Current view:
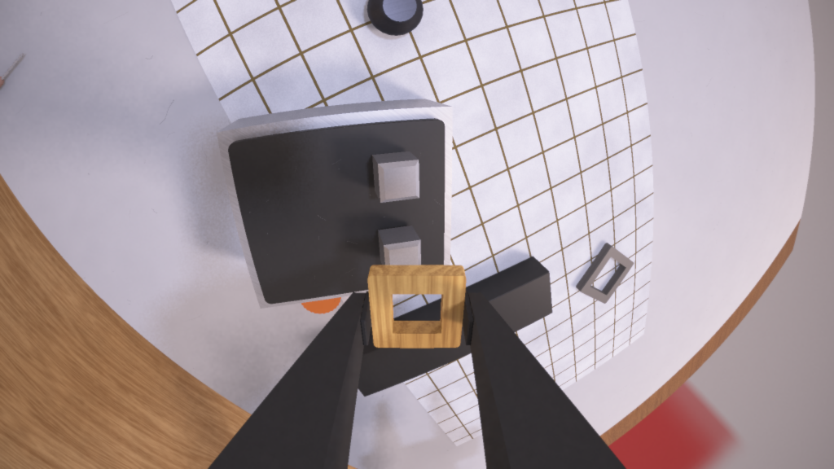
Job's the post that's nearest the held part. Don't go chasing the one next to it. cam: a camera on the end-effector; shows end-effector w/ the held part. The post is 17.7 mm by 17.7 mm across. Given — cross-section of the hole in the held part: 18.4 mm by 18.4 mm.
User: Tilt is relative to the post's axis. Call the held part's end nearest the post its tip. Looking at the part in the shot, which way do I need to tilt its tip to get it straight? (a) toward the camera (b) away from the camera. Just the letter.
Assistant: a

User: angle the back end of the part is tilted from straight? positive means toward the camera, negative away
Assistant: +6°

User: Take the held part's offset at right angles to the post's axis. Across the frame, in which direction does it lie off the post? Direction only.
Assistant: left

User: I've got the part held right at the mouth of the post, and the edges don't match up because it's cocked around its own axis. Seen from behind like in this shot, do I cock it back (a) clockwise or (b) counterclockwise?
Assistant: b

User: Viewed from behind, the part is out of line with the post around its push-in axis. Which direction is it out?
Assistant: Clockwise

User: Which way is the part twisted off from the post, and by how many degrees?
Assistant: Clockwise, 2°

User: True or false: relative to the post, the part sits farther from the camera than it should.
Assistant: False

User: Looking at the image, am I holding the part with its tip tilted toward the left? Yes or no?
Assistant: No
